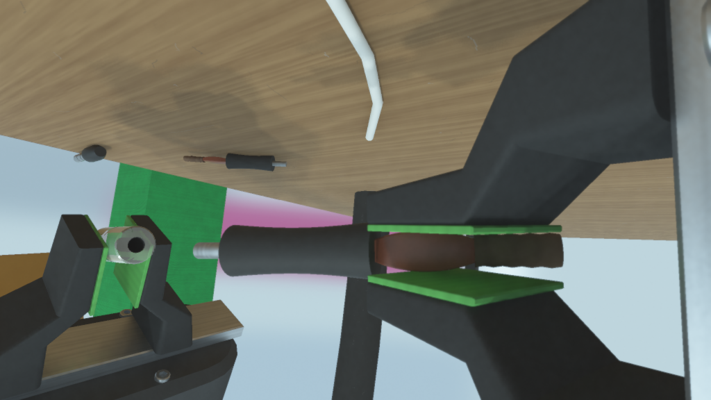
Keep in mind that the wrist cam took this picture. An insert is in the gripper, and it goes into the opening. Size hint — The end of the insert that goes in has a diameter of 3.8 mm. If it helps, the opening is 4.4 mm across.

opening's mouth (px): (136, 244)
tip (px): (198, 250)
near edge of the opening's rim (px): (128, 244)
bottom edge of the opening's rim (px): (135, 252)
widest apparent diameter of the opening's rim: 16 px
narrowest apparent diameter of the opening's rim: 15 px
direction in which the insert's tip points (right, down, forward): [-0.96, 0.04, 0.29]
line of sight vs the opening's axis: 22°
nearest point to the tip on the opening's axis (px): (196, 246)
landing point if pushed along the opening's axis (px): (138, 247)

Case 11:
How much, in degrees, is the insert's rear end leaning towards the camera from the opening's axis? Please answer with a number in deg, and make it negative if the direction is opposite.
-21

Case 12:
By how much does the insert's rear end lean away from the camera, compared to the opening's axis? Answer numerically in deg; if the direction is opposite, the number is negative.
21

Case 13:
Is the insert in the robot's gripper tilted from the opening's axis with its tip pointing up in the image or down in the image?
down

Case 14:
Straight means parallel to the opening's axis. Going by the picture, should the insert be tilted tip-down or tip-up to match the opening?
tip-up

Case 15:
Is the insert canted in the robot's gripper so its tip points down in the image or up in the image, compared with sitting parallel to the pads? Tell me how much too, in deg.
down, 1°

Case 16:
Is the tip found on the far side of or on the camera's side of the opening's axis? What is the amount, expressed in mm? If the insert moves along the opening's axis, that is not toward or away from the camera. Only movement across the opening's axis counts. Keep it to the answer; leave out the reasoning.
far side, 1 mm

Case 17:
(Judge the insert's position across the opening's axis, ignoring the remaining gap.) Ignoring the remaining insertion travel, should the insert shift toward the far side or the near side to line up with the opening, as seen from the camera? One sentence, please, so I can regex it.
It should shift toward the near side.
